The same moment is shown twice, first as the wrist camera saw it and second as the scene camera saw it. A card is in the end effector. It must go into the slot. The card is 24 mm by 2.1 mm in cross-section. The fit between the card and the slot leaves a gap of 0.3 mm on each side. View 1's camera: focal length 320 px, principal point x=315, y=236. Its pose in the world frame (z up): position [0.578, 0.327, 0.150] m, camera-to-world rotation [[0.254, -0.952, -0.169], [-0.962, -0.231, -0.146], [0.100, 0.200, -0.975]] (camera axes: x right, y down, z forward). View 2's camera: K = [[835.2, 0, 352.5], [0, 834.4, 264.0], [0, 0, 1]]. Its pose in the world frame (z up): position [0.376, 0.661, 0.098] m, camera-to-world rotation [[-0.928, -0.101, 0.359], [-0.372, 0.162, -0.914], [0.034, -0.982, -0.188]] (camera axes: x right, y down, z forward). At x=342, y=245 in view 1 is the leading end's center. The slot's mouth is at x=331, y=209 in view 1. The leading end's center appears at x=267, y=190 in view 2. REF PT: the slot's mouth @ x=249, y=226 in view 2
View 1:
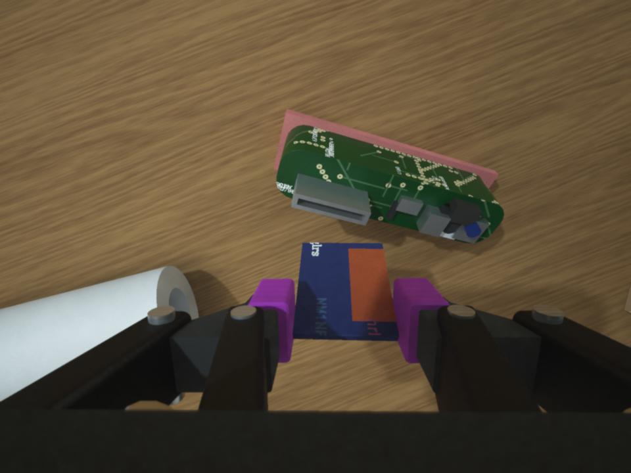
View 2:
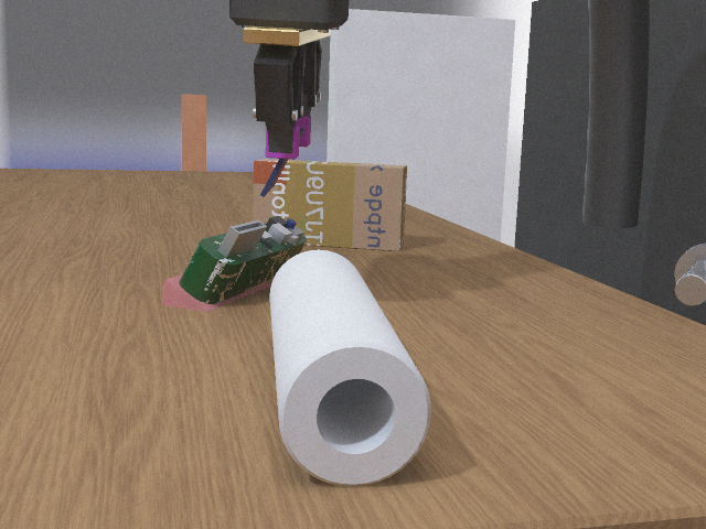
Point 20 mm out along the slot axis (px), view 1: x=331, y=247
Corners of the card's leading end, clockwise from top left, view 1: x=302, y=242, x=382, y=242, x=381, y=248, x=302, y=247
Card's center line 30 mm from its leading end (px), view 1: x=344, y=330
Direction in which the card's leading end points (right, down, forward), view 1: [0.04, -0.64, 0.77]
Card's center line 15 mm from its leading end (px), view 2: x=281, y=163
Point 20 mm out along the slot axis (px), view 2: x=267, y=192
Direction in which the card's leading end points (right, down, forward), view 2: [-0.48, 0.81, 0.34]
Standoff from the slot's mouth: 19.7 mm
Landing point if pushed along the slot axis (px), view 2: x=249, y=223
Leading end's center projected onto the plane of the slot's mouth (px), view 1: x=340, y=207

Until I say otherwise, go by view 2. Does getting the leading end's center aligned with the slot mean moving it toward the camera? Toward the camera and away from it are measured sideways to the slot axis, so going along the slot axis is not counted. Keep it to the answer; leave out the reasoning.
Yes

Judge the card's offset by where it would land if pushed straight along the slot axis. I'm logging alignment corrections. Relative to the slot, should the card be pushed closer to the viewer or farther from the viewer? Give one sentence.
It should be pushed closer to the viewer.

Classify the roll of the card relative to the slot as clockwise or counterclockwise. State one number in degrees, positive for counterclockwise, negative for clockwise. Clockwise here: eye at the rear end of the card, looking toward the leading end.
+17

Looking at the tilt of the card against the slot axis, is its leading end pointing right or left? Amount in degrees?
0°

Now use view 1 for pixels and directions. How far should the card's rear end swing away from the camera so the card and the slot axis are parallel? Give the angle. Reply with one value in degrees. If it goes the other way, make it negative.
0

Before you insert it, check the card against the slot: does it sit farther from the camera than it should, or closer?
Closer
